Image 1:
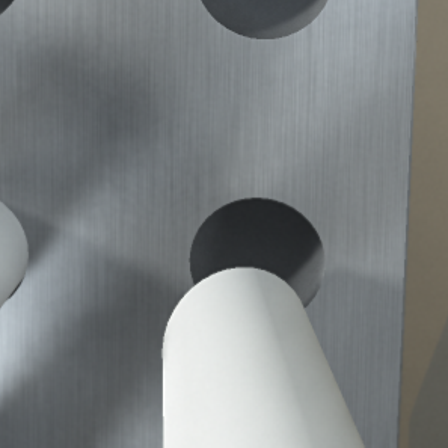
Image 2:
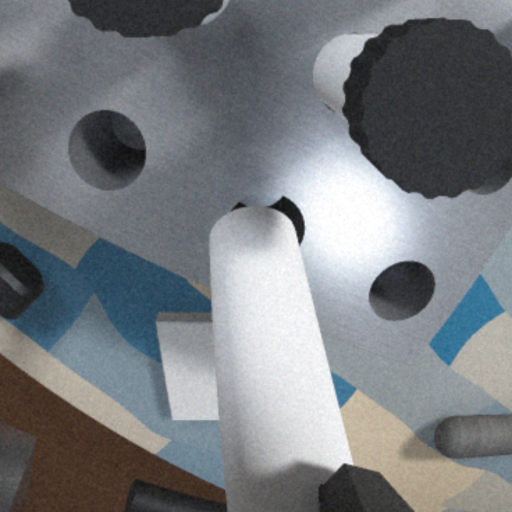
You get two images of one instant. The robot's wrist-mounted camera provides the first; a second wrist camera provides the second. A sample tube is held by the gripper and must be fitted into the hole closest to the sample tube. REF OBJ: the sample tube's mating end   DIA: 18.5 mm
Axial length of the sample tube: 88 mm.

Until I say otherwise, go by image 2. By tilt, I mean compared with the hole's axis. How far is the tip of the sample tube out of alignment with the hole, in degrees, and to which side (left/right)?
2 degrees, left

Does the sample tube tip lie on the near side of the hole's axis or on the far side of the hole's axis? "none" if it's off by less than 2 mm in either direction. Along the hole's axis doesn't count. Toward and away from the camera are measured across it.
near side

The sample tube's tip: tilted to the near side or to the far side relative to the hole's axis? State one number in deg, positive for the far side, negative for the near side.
-18

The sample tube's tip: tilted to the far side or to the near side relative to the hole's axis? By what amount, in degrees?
18° to the near side
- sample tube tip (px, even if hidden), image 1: (236, 339)
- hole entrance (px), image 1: (257, 262)
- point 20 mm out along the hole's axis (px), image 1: (233, 354)
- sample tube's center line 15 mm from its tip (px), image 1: (248, 395)
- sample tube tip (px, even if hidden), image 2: (252, 236)
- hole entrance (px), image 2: (265, 229)
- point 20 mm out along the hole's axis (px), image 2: (271, 270)
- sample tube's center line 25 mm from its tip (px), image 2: (265, 331)
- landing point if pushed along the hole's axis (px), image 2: (250, 218)
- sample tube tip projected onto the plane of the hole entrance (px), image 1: (248, 292)

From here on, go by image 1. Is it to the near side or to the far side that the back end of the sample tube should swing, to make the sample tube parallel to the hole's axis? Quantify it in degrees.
15° to the far side
